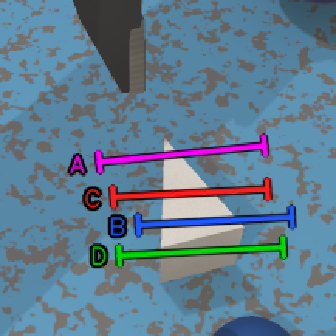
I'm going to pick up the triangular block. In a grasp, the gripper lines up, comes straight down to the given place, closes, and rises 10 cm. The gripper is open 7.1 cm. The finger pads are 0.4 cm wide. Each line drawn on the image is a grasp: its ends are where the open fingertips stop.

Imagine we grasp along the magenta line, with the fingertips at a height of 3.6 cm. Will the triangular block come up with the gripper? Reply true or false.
false
